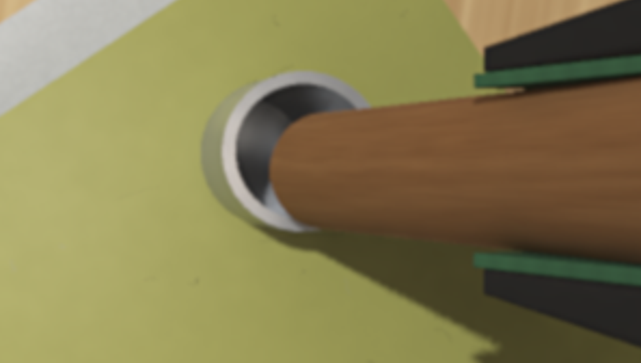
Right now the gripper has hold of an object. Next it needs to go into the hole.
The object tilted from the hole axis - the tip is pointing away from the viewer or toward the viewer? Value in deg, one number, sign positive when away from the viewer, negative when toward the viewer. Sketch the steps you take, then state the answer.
If it were straight, the object would be seen about 21° from end-on
It's seen about 28° from end-on
Its tail end leans 28 - 21 = 7° away from the viewer, so its tip points toward the viewer
Answer: -7

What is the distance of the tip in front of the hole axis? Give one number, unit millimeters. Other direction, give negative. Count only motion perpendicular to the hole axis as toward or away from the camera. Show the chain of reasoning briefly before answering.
Tip at (322,171), hole at (303,151)
Gap along the axis ≈ 2.6 mm
Pushed straight in, it lands at (314,171)
Its miss has a component of 9.9 px away from the viewer
Scale that way ≈ 8.16 px/mm
Offset = 9.9 / 8.16 = 1.2 mm
Answer: -1.2

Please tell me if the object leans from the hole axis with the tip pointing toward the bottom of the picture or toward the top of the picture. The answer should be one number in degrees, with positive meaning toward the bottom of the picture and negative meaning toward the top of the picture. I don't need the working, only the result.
-1
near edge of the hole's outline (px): (234,155)
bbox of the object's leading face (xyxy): [272, 119, 372, 223]
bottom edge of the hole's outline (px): (307,219)
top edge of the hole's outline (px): (299,83)
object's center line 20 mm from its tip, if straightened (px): (401,168)
